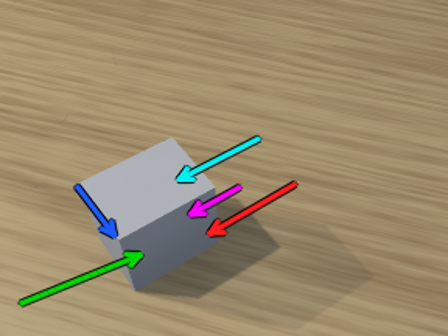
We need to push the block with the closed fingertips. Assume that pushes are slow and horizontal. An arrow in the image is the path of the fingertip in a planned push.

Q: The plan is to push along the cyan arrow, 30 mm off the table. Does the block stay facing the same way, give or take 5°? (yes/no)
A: yes
